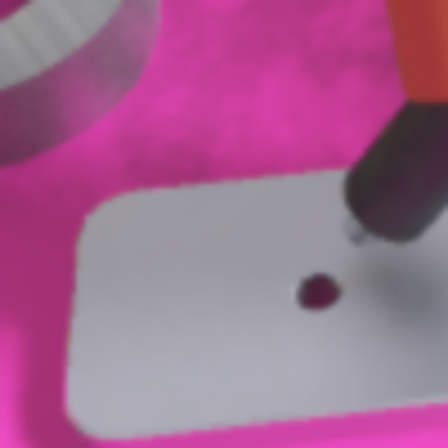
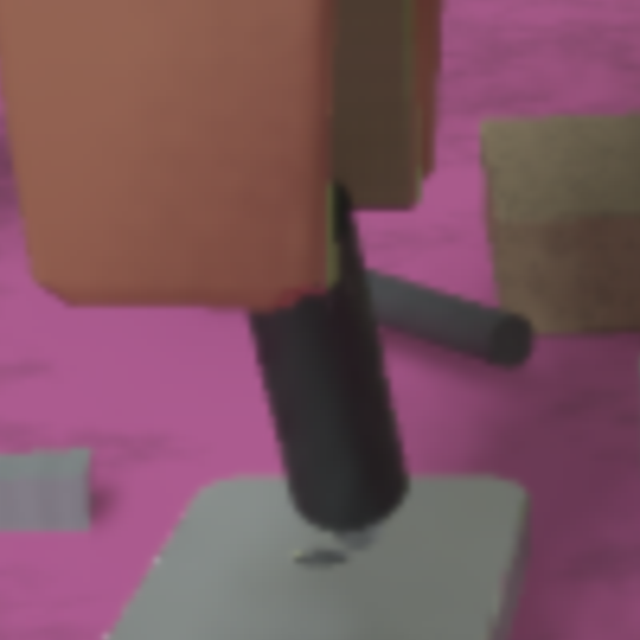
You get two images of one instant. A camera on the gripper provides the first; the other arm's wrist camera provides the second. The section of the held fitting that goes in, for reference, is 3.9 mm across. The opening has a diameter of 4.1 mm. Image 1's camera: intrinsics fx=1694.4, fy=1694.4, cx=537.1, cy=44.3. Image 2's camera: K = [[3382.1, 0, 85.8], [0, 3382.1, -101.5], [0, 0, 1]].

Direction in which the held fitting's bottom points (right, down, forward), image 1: [-0.52, 0.60, 0.60]
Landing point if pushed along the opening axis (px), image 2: [361, 575]
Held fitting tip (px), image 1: [360, 231]
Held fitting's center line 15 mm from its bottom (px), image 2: [328, 392]
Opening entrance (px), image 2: [321, 556]
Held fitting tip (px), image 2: [359, 530]
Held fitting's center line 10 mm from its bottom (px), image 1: [413, 169]
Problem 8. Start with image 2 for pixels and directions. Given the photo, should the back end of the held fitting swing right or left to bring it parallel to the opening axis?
Right
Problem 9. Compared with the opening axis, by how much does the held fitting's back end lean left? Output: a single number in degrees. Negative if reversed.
7
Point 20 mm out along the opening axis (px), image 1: [286, 150]
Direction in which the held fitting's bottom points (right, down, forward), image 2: [0.20, 0.77, 0.61]
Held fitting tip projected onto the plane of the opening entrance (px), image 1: [365, 253]
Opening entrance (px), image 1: [317, 291]
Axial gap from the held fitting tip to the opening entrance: 3 mm
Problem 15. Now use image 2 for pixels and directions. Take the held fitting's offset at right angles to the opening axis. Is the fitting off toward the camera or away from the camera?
toward the camera
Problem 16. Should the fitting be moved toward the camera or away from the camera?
away from the camera
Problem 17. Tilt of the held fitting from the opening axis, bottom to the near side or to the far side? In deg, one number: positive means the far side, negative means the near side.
33
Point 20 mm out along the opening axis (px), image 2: [308, 296]
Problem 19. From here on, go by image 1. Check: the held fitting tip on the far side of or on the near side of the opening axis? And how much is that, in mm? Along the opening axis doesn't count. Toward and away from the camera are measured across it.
3 mm to the far side
